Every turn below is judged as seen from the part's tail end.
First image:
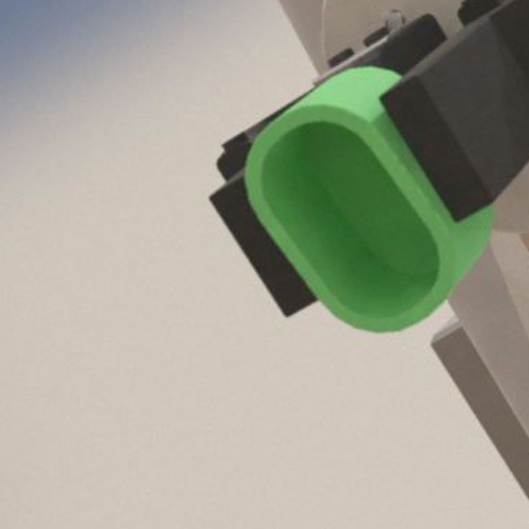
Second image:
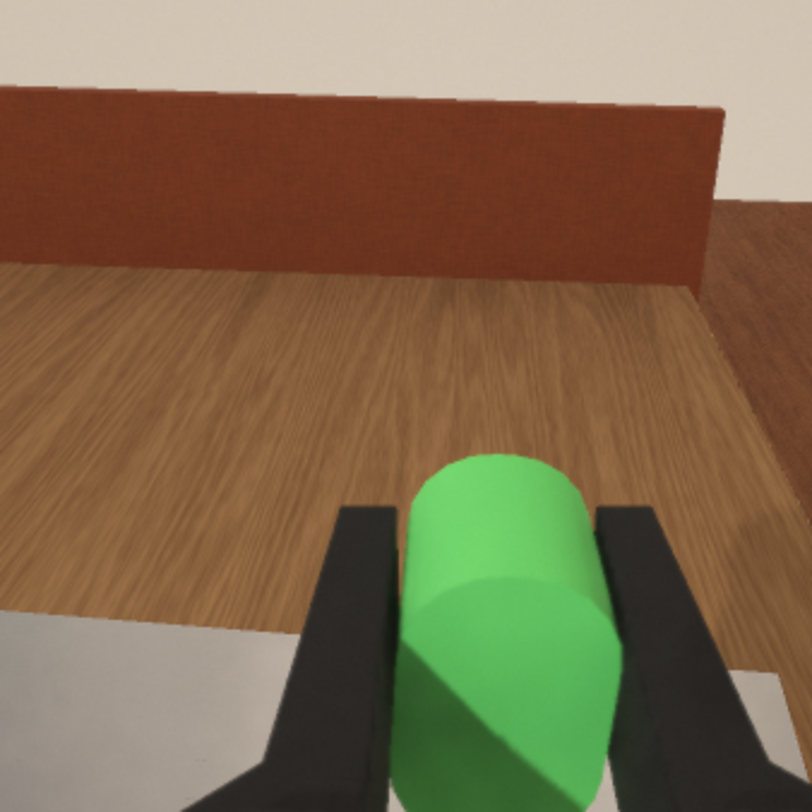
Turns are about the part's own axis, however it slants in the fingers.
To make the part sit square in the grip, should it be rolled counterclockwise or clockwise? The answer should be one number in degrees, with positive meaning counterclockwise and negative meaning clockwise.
+4
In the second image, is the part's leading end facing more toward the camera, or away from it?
away
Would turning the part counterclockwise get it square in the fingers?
yes
